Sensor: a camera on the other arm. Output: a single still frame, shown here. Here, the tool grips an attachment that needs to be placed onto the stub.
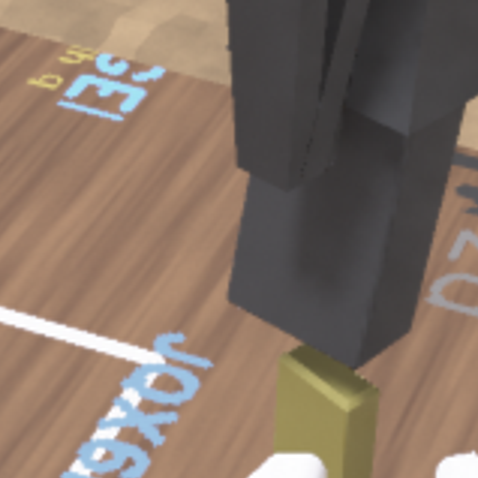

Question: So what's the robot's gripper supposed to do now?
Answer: Tilt the attachment's rear end 6.9° to the left and 7.3° nearer to the camera, pivoting on its lower end. Roll it 11.9° clockwise, as seen from its rear end. Shift the attachment 1.2 mm to the right and 1.0 mm nearer to the camera. Then slide it straight on.
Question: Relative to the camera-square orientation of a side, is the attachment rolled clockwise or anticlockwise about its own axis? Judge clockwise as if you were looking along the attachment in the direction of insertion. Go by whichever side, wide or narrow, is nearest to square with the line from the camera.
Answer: Clockwise
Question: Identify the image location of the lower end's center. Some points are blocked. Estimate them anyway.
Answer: (318, 316)
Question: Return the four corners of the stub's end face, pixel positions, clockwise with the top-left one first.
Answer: (282, 353), (311, 336), (376, 385), (347, 403)
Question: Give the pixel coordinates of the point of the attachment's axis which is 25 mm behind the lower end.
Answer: (377, 45)
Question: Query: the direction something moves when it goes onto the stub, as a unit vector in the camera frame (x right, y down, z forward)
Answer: [-0.08, 0.80, 0.59]
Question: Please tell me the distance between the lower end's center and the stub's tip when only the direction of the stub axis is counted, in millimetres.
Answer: 4.8 mm
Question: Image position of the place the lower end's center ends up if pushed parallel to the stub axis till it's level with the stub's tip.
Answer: (315, 360)
